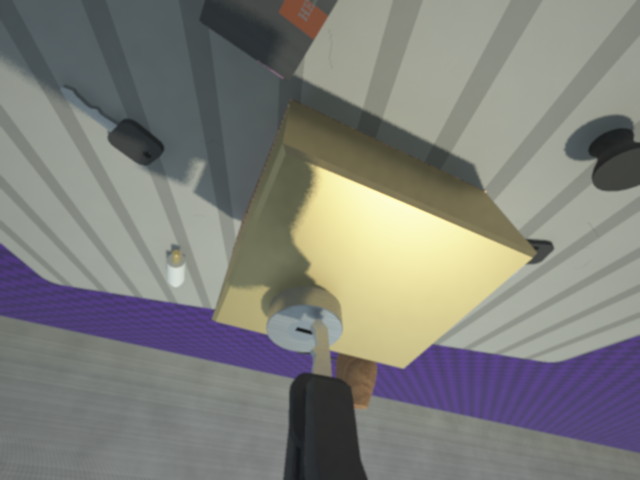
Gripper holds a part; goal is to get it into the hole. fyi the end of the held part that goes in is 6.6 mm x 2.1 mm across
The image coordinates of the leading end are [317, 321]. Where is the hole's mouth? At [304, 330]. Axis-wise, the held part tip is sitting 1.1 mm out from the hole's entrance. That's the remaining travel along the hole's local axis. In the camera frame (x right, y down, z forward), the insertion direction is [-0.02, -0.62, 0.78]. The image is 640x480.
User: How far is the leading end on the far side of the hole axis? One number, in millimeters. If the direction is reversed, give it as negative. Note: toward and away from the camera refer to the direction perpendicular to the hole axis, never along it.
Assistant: -7.4
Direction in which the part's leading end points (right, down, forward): [-0.05, -0.64, 0.77]
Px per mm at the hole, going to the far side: 1.6
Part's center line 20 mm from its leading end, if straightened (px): [318, 373]
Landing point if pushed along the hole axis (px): [317, 318]
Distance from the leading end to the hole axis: 8.8 mm
